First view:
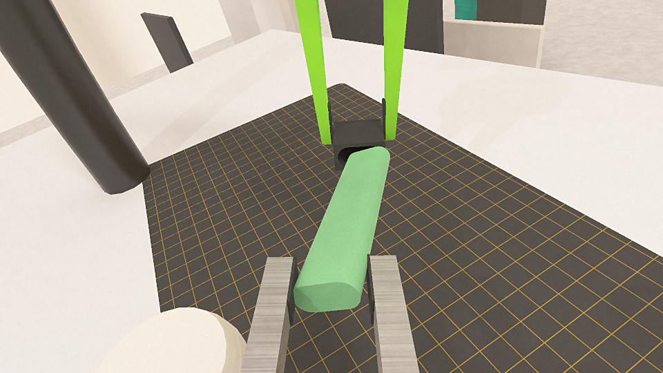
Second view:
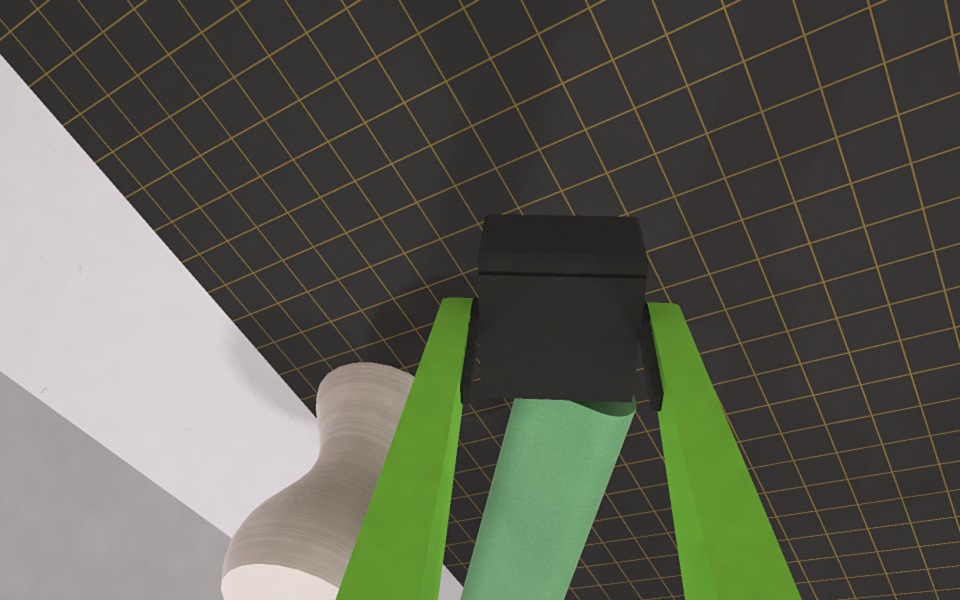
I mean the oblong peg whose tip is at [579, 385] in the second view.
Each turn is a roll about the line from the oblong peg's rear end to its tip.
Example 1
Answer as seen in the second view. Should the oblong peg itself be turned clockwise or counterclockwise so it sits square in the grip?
counterclockwise

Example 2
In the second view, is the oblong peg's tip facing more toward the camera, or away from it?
toward

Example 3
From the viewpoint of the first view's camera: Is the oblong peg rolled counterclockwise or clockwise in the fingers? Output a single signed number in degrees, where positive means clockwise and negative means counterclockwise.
-20

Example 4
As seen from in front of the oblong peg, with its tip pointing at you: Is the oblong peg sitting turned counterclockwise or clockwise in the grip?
clockwise

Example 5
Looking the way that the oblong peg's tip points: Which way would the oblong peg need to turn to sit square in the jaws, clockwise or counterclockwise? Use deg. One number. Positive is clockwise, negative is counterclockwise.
20
